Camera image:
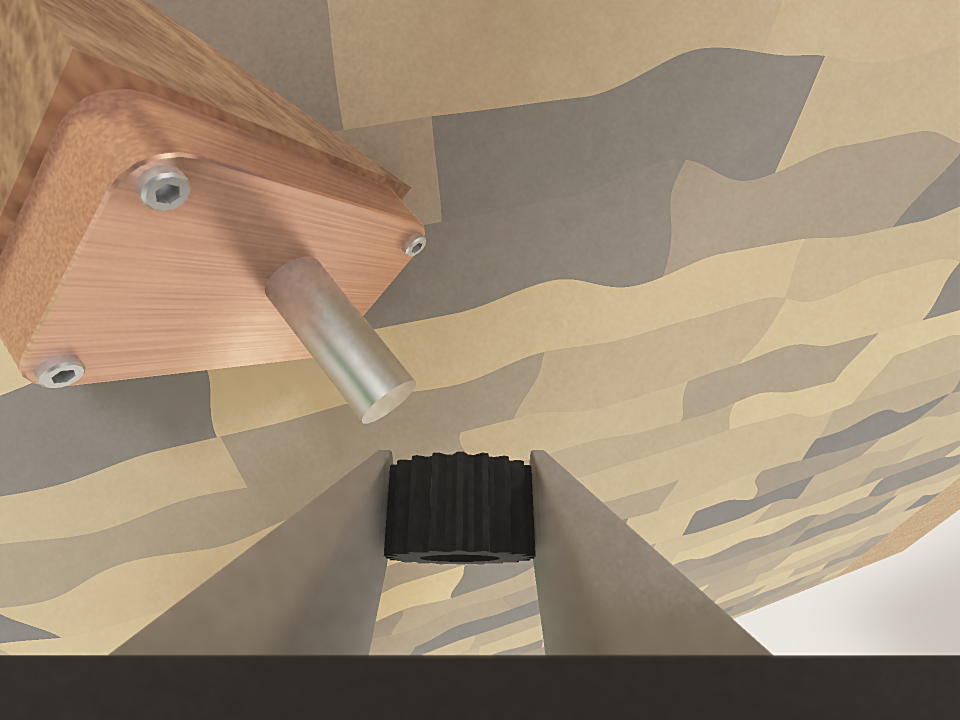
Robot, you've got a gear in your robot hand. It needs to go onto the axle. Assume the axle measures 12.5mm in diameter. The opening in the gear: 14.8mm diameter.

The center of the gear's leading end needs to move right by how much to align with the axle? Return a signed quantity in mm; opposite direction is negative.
-3
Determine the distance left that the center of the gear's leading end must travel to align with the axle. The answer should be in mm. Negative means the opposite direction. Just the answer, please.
3
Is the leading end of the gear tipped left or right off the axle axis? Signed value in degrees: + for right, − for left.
38
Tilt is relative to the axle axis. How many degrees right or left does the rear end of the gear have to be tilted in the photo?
38° right.
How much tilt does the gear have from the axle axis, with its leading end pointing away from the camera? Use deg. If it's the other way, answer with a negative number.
13
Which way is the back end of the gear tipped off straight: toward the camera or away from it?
The back end is tipped toward the camera.
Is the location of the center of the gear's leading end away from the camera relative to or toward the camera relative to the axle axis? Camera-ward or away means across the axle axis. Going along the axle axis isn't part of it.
away
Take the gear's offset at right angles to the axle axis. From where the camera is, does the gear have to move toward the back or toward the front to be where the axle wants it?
front
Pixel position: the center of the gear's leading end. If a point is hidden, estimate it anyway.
(461, 471)
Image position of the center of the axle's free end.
(389, 402)
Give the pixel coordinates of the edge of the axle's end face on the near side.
(383, 395)
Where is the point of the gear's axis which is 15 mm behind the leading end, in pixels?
(460, 551)
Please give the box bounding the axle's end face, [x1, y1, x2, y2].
[362, 380, 416, 423]
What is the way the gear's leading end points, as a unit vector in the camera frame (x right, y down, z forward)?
[0.00, -0.90, 0.43]
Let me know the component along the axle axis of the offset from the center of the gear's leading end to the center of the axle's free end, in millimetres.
18 mm
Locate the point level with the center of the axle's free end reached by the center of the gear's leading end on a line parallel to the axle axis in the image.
(406, 401)
